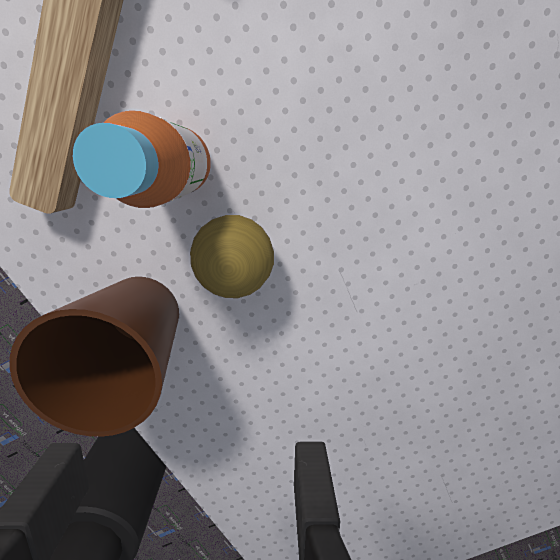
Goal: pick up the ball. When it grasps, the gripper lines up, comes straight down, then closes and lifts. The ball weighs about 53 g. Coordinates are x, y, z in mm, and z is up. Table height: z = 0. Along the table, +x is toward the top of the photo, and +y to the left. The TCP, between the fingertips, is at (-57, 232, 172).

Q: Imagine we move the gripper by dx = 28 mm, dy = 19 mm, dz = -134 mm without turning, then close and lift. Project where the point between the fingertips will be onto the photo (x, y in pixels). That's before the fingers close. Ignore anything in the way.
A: (201, 259)

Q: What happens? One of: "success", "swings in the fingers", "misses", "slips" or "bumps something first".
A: bumps something first
